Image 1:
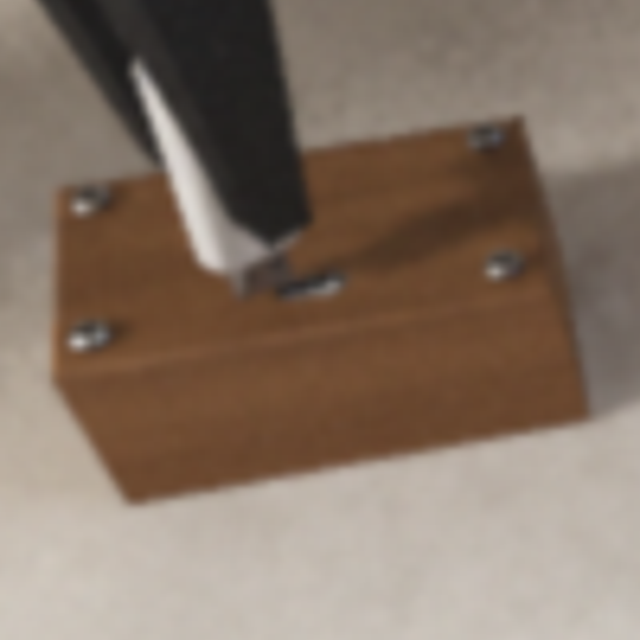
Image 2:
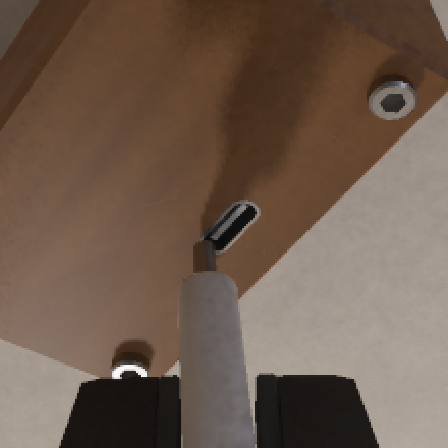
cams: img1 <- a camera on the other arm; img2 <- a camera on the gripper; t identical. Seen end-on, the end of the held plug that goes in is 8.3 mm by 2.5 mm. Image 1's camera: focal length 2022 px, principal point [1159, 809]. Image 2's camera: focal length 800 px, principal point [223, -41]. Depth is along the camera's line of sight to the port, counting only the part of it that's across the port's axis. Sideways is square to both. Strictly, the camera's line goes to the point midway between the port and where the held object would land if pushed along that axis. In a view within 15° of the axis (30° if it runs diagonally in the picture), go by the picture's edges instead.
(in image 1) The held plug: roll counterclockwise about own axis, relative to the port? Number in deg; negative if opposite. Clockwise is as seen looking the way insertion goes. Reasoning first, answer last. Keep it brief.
Across its tip, its midline runs from [237, 299] to [290, 271]
Matched to the port, that would run from [231, 288] to [297, 282]
So it's rolled about 34° counterclockwise
Answer: 34

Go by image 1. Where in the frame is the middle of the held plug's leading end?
[264, 285]

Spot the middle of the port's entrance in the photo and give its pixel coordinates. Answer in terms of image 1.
[310, 286]

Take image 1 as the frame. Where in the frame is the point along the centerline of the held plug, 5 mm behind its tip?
[255, 256]

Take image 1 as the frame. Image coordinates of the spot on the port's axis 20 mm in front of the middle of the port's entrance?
[257, 164]

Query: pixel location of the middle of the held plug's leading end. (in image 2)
[204, 266]

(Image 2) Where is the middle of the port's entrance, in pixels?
[229, 227]

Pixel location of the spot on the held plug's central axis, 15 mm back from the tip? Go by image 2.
[212, 379]

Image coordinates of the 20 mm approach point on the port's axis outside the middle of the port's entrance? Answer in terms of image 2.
[232, 393]

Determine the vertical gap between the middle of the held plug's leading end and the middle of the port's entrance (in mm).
1.5

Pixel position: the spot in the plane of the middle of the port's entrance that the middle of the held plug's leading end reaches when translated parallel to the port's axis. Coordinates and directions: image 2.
[204, 256]

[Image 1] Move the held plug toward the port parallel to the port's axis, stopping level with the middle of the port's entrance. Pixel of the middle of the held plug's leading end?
[268, 294]
